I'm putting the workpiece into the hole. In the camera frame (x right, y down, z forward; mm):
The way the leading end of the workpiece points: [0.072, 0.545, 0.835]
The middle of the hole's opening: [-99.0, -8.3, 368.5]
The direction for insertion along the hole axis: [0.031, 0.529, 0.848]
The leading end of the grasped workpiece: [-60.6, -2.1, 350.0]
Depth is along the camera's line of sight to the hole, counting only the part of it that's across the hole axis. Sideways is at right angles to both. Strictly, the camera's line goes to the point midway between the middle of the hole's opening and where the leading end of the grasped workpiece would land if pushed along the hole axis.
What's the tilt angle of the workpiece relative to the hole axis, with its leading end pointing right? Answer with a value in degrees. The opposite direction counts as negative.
+2
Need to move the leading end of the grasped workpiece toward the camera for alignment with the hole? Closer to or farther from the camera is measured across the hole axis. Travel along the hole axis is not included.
no
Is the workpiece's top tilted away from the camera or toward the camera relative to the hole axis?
away
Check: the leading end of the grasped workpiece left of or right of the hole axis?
right
